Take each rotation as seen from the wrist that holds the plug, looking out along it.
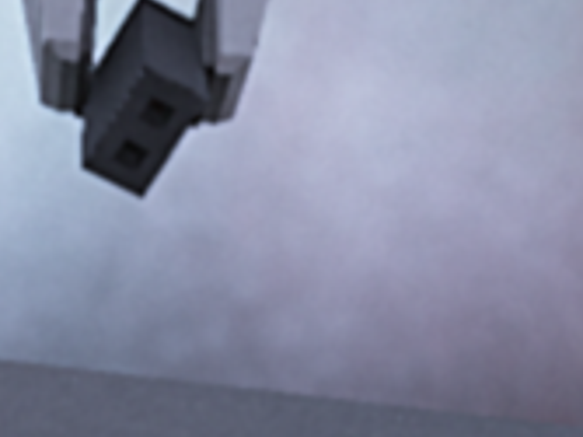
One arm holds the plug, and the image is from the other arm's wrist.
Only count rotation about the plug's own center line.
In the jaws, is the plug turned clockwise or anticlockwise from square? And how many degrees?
25° anticlockwise
